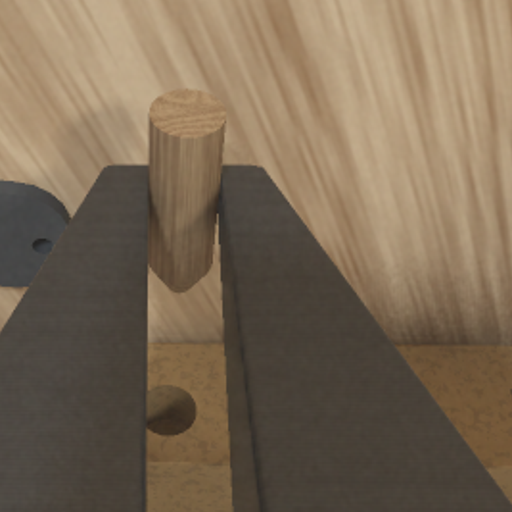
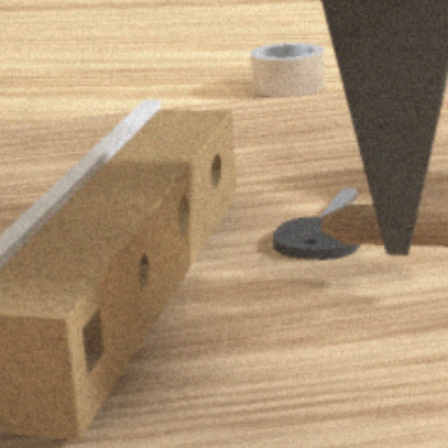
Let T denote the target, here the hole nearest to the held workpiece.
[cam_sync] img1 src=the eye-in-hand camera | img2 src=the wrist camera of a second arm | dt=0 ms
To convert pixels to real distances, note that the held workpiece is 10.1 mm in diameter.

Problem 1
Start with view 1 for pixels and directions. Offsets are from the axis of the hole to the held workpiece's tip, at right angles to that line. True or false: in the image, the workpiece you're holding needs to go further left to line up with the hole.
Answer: True
